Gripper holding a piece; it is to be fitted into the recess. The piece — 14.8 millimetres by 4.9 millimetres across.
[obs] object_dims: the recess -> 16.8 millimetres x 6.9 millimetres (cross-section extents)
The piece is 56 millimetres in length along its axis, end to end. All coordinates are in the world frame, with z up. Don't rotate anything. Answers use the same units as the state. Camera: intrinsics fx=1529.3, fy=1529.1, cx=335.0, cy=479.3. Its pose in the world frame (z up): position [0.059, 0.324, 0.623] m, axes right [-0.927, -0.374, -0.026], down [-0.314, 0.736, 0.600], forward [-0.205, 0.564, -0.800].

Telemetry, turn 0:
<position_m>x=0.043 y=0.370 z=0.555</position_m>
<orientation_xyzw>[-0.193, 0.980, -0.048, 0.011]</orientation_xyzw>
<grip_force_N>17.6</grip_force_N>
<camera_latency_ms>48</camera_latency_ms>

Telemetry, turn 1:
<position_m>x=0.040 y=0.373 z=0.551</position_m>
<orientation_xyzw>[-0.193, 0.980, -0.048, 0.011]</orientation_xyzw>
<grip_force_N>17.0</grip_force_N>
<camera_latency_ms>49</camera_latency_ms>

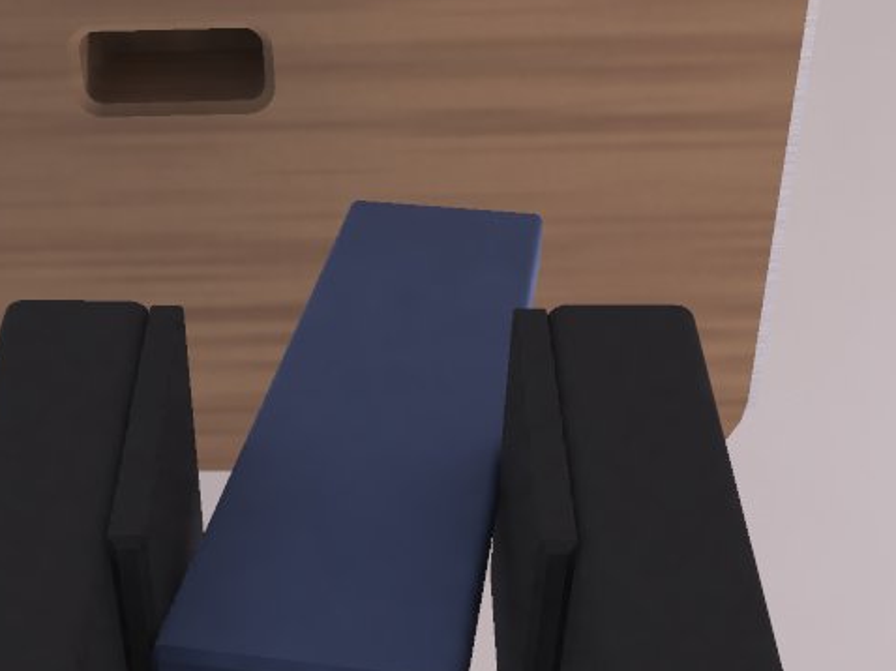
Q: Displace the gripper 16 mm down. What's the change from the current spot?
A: x=0.000 y=0.000 z=-0.016

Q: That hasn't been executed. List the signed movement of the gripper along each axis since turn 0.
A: x=-0.003 y=0.003 z=-0.004
